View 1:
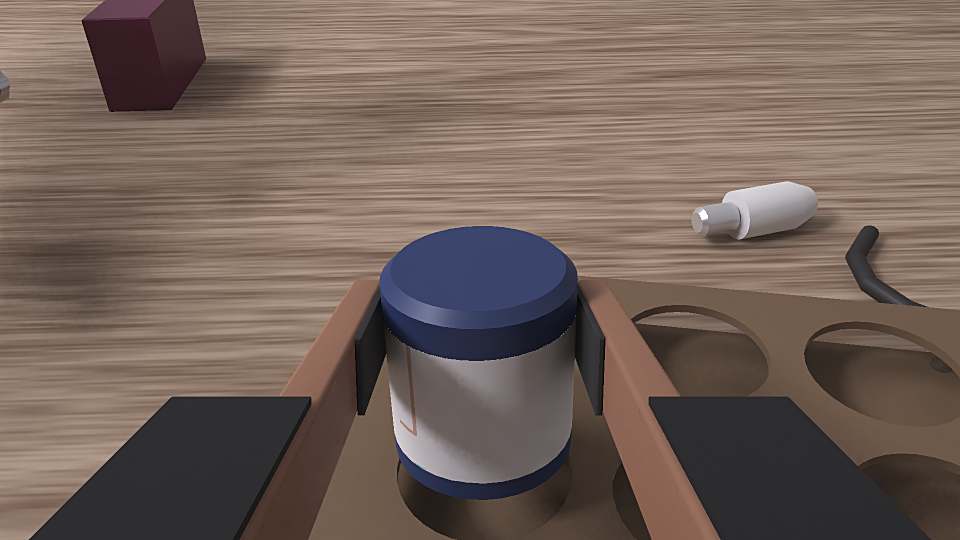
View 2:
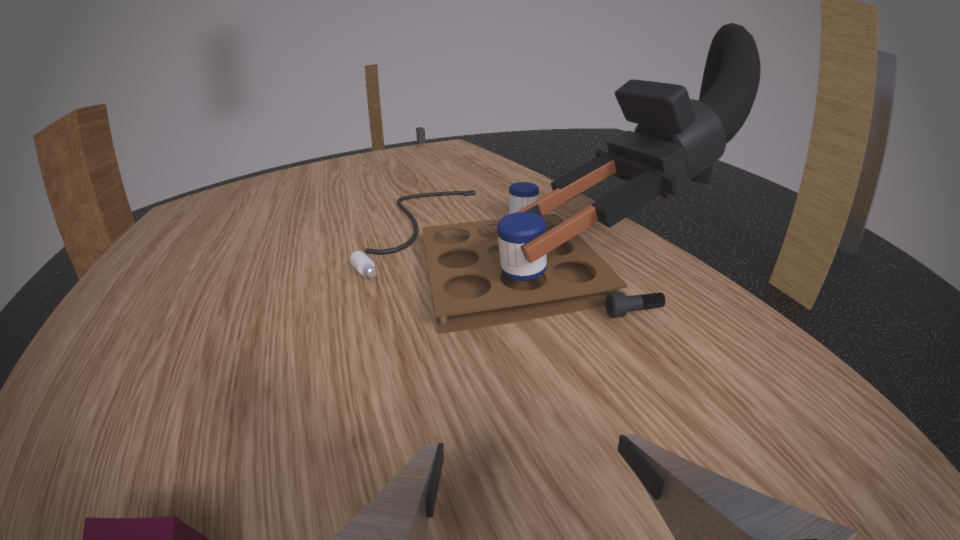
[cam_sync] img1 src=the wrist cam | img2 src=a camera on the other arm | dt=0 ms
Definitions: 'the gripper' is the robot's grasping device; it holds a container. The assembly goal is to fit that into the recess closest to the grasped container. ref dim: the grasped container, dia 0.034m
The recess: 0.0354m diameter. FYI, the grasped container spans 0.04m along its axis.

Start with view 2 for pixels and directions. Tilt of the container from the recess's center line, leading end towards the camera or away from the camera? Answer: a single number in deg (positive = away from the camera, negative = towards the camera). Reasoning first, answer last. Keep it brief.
Leading end at (524, 269)
30 mm back along its center line: (521, 233)
If it were straight, that would be at (525, 232)
The difference has a component of 1.1 px towards the camera
At about 0.6 px/mm, that's 1.1 / 0.6 = 1.8 mm
Its tail end leans asin(1.8 / 30) = 3° that way, so its leading end points away from the camera
Final answer: 3
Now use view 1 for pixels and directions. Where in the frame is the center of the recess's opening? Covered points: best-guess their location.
(484, 467)
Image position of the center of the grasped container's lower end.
(483, 442)
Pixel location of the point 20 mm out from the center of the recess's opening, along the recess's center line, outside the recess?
(483, 396)
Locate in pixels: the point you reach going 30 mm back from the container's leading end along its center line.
(479, 313)
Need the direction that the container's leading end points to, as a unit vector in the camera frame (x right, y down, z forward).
[0.03, 0.87, 0.49]
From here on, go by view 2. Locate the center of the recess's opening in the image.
(523, 277)
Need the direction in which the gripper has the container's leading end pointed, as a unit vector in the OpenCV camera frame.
[0.12, 0.82, 0.56]
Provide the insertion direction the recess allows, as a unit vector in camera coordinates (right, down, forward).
[0.02, 0.86, 0.52]
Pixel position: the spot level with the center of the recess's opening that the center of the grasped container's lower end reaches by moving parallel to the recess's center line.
(523, 277)
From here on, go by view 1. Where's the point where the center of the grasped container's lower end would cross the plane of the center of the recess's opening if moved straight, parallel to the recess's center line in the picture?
(483, 468)
